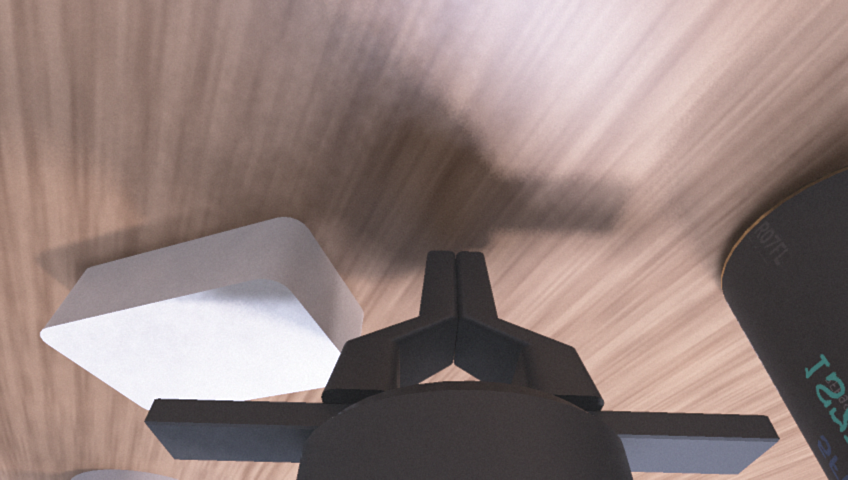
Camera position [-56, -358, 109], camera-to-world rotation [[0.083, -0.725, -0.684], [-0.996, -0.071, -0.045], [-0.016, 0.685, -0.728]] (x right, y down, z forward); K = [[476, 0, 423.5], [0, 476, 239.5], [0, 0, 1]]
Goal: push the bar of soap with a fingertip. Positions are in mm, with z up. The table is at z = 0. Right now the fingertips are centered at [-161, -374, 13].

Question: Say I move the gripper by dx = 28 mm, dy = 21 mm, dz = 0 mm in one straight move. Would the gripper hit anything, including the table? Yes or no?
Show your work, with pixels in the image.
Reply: Path of the gripper's tip: [453, 279] to [385, 200]
Height above the table: 13 mm to 13 mm
Nothing is in the way.
Answer: No
